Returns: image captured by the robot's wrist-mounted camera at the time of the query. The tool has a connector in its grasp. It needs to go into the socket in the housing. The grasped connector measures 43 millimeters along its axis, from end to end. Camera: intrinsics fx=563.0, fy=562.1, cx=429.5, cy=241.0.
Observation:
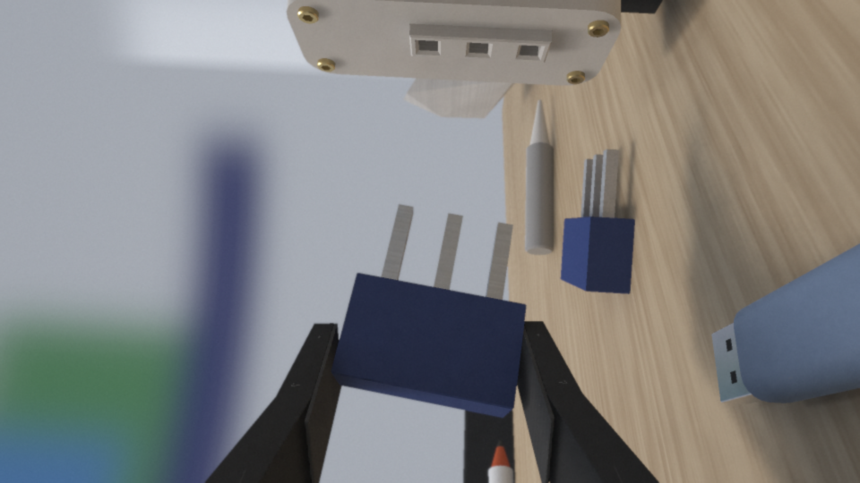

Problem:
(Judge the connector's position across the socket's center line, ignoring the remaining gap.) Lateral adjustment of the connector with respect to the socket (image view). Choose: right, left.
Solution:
Right
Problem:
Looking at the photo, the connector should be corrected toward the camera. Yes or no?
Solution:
Yes
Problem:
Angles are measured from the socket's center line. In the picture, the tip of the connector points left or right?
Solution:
right
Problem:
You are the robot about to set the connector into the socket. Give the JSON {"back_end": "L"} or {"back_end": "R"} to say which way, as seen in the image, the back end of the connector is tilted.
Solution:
{"back_end": "L"}
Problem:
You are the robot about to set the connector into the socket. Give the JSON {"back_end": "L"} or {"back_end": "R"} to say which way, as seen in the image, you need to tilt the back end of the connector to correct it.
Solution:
{"back_end": "R"}
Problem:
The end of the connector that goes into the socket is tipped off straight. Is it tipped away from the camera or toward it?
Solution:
away
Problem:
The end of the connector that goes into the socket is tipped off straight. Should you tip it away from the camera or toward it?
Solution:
toward
